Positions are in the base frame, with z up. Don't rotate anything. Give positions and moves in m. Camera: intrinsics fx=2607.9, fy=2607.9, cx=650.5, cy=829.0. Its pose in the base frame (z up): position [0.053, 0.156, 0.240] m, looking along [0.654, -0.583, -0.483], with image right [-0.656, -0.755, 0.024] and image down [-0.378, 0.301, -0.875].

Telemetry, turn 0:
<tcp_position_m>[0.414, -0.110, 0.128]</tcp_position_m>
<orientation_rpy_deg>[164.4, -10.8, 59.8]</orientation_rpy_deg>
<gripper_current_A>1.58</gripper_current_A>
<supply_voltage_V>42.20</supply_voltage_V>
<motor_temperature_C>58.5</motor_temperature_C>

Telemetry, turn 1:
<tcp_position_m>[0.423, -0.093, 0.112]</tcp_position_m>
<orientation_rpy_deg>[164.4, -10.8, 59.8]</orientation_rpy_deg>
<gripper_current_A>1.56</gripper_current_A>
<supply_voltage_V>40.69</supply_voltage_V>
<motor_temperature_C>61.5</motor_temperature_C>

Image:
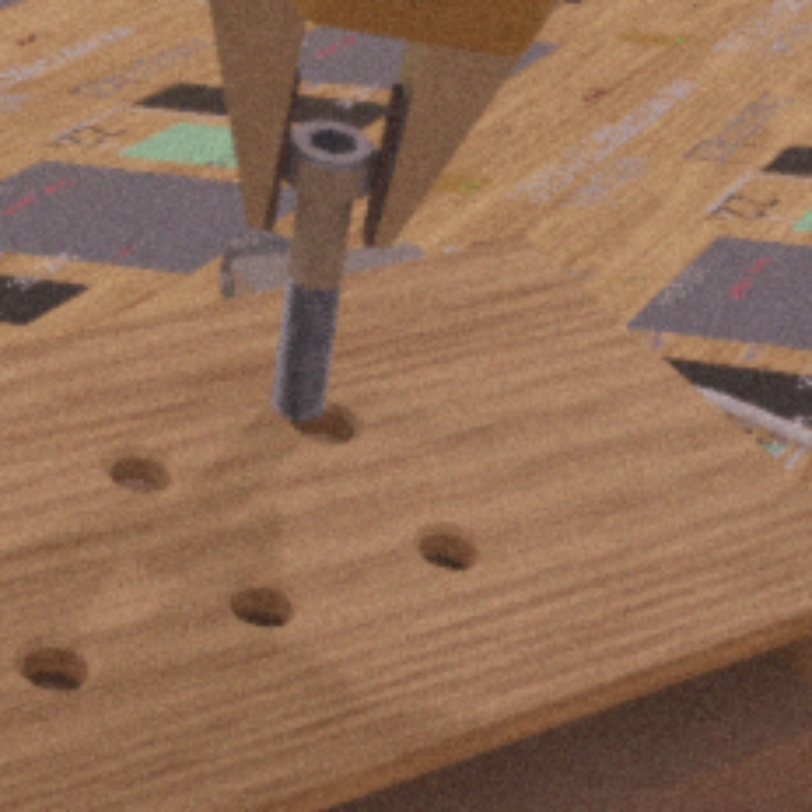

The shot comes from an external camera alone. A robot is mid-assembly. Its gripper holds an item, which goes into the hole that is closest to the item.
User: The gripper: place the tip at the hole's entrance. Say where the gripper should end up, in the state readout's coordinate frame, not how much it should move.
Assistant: [0.418, -0.096, 0.110]
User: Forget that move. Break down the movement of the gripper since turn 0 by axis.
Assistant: [0.009, 0.017, -0.016]
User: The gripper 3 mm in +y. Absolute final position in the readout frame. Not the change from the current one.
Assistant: [0.423, -0.090, 0.112]
